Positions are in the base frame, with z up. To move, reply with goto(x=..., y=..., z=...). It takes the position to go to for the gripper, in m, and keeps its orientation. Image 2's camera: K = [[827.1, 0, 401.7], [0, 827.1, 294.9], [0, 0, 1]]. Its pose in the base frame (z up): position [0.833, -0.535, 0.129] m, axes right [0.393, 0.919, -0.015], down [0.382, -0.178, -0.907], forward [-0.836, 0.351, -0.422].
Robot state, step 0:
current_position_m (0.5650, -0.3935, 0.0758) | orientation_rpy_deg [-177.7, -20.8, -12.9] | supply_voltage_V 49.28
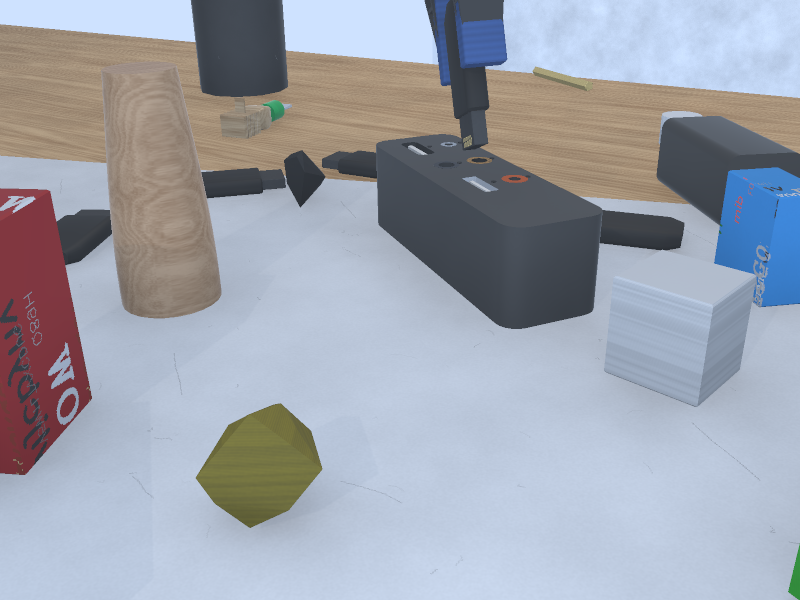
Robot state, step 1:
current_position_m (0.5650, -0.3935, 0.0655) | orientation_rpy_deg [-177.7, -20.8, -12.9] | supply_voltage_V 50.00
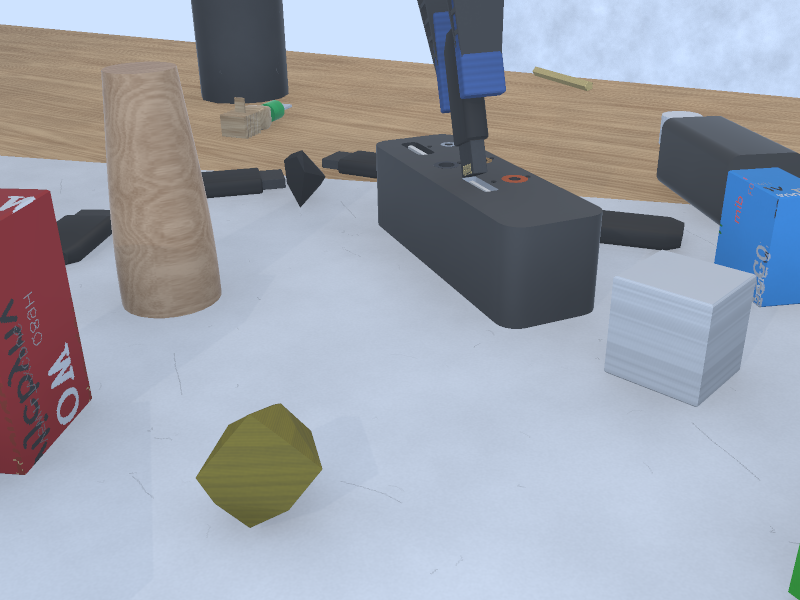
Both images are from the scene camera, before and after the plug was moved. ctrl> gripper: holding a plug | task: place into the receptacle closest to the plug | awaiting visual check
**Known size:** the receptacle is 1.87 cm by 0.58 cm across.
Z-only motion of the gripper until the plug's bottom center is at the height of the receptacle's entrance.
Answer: goto(x=0.5650, y=-0.3935, z=0.0610)
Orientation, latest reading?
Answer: [-177.7, -20.8, -12.9]
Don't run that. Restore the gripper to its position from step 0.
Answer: goto(x=0.5650, y=-0.3935, z=0.0758)
